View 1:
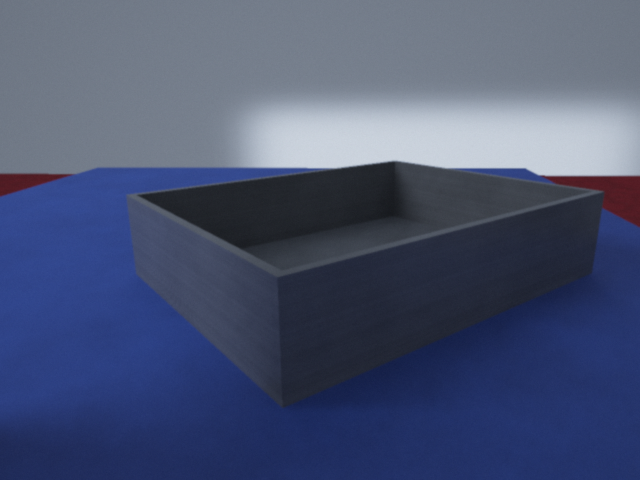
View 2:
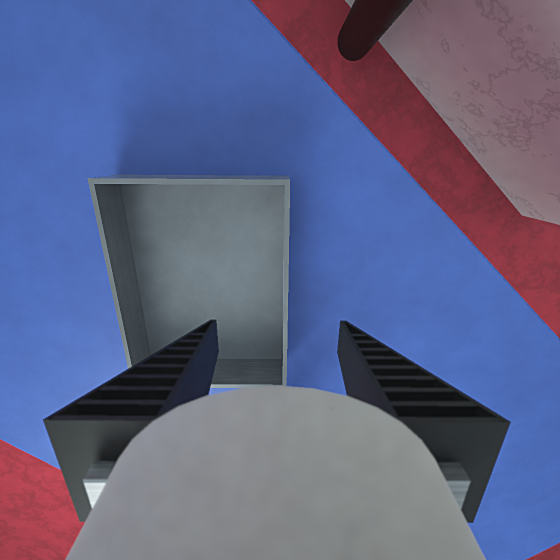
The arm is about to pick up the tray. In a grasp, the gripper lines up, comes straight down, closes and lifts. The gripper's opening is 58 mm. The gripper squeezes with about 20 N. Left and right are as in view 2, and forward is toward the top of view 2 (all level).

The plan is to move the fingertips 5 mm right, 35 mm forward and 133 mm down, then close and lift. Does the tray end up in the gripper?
Yes

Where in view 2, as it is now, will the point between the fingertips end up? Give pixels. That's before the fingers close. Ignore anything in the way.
[284, 214]

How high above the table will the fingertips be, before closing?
28 mm
